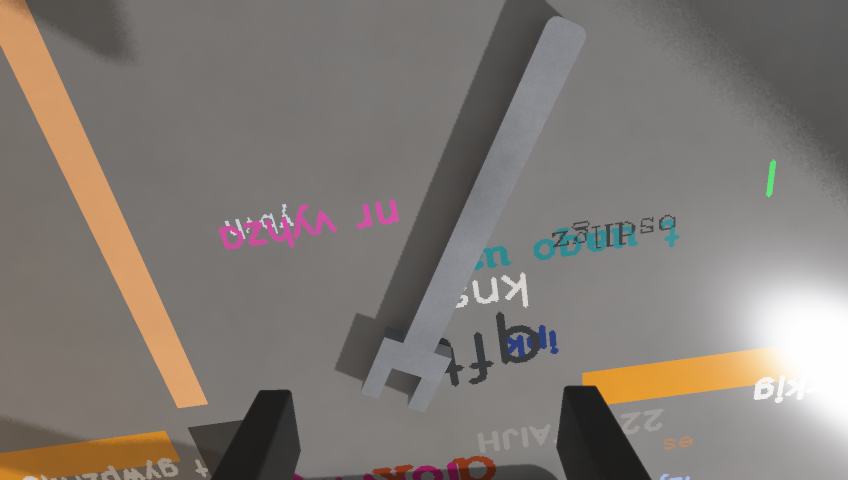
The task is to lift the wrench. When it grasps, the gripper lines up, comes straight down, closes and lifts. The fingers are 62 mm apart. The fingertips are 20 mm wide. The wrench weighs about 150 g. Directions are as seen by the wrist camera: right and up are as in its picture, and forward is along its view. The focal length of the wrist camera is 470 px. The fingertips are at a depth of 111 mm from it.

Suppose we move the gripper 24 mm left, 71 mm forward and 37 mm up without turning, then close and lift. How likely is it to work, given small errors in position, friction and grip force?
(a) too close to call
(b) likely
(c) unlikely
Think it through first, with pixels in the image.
Open fingertips: [285, 255] and [445, 253]
Their height above the table: 3 mm
Way in: a finger hits the wrench at [466, 236].
Answer: c
